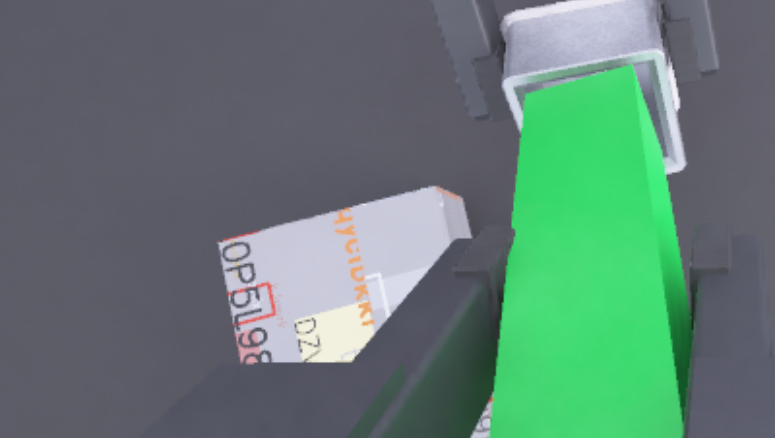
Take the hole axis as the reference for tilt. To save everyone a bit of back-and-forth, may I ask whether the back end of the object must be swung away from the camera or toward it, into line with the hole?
Away
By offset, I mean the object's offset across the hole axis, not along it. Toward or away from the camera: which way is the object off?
Toward the camera
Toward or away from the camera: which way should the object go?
Away from the camera
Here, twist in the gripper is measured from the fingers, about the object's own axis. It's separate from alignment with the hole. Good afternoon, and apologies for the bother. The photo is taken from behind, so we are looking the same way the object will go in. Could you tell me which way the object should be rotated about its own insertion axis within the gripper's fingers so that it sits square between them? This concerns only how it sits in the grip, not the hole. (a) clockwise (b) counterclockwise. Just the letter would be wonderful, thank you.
a
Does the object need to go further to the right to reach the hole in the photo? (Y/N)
Y
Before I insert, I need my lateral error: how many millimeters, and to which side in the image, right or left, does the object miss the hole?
0.8 mm, left
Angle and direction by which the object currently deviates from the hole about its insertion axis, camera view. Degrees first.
5° counterclockwise
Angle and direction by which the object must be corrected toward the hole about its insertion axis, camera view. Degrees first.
5° clockwise
